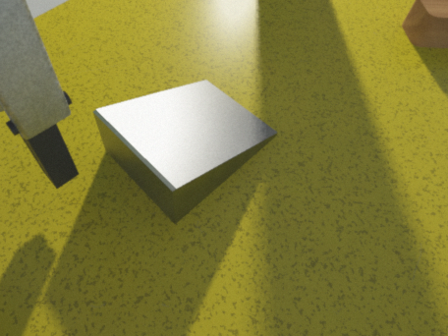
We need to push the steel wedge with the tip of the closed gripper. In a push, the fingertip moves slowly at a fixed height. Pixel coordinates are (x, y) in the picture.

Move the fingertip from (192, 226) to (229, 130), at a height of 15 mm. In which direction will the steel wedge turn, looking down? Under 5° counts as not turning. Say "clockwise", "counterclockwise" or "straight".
counterclockwise
